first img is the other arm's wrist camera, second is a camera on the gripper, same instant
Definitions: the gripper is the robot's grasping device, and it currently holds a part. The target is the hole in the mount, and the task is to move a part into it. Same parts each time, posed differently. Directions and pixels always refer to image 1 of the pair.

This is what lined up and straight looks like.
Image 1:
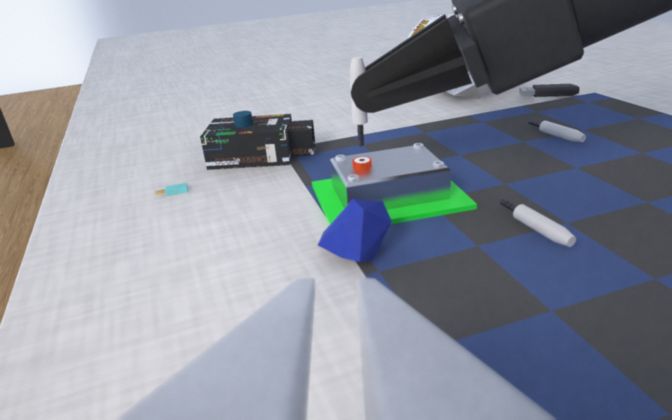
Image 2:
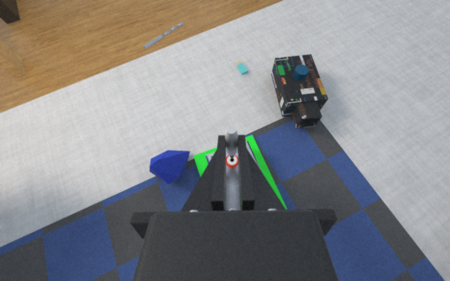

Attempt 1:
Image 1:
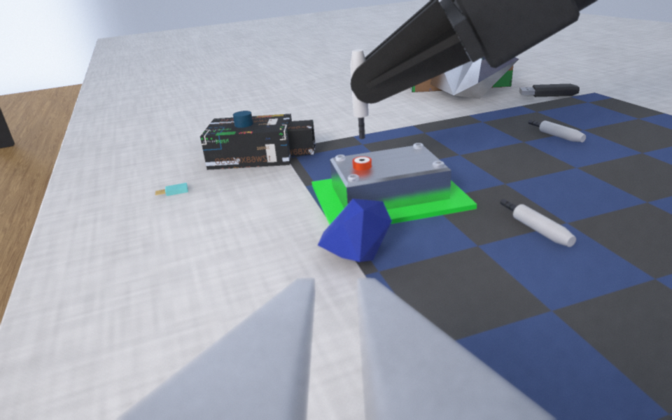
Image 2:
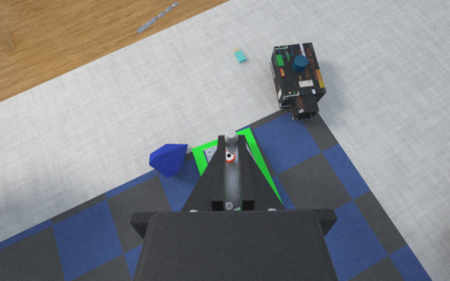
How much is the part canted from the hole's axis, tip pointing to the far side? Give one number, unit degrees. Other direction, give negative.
0.7

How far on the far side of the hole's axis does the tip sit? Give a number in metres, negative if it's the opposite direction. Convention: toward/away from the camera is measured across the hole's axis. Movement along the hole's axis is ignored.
0.0030

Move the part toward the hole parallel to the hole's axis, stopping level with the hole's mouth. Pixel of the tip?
(363, 158)

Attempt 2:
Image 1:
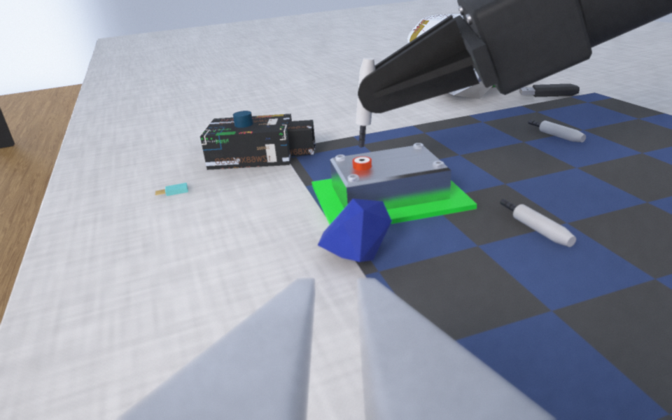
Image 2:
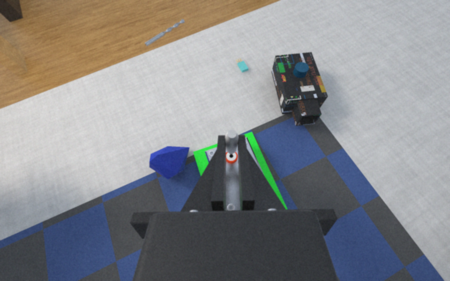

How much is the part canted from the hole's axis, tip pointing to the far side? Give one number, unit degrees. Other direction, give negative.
-0.5

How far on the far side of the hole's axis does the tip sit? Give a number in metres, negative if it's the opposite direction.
0.0000

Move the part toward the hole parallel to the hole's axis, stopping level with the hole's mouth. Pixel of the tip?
(362, 160)

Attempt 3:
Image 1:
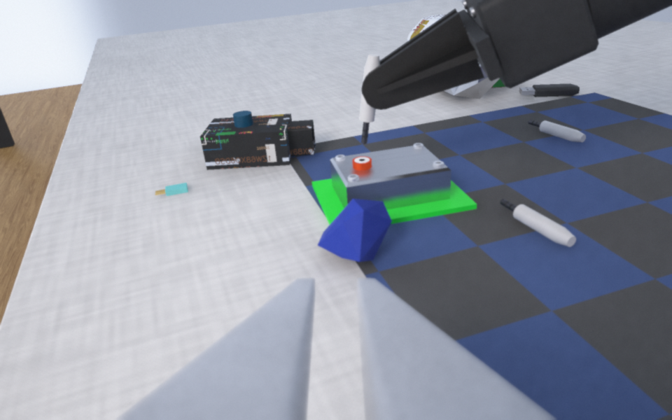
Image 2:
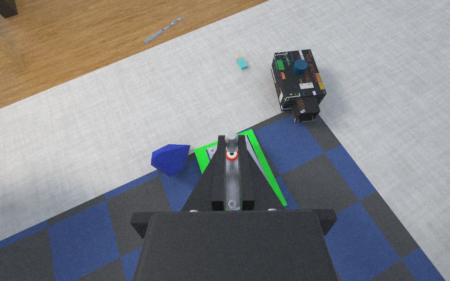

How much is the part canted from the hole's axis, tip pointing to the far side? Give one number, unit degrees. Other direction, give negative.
0.6

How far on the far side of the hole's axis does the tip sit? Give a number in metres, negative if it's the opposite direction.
-0.0001

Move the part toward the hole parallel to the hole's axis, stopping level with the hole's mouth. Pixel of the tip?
(364, 160)

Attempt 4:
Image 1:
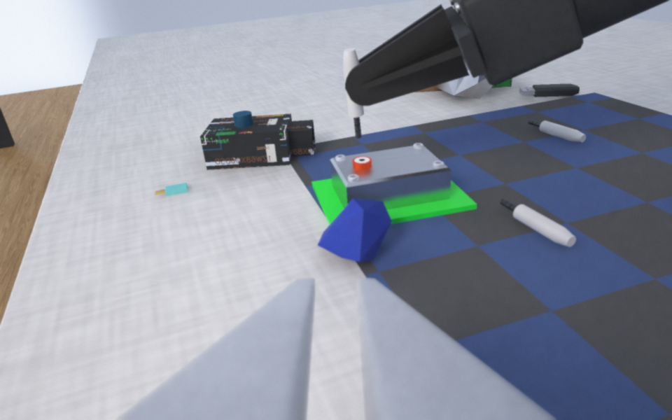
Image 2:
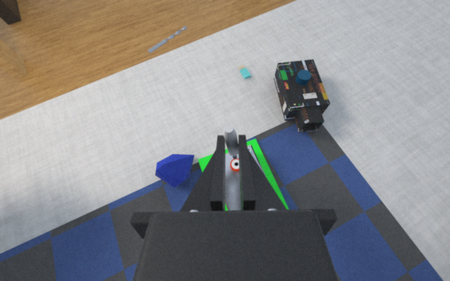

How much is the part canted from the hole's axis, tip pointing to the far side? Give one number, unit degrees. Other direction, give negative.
4.6

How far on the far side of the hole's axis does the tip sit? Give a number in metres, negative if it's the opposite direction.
-0.0012

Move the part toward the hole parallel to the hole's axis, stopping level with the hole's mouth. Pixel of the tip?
(359, 160)
